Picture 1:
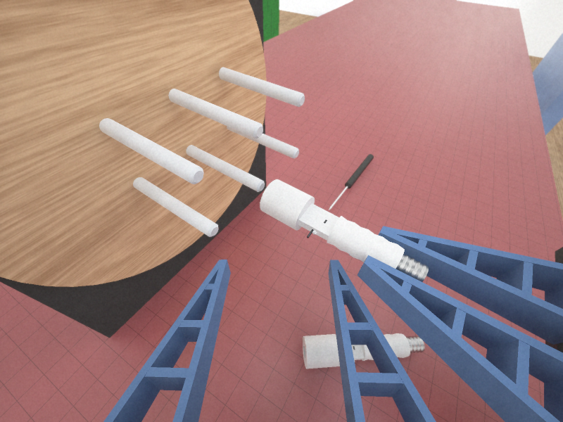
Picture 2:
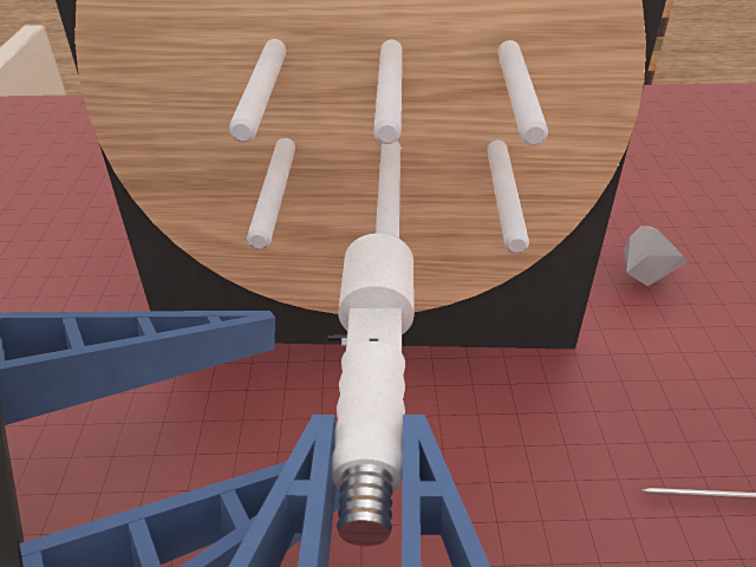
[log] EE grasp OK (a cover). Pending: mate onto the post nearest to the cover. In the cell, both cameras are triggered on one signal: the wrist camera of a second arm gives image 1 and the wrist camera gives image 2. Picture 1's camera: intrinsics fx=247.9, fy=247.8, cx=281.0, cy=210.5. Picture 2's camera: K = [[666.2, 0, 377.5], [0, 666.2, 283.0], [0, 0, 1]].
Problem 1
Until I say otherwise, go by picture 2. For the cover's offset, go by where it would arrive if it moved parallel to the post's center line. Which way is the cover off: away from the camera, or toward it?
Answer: away
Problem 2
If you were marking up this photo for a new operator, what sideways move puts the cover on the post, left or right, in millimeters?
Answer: Right, 1.8 mm
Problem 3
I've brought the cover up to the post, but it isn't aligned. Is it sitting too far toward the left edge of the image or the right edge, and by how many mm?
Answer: The left edge, 1.8 mm
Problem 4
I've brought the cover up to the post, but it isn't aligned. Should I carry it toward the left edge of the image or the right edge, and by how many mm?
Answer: The right edge, 1.8 mm
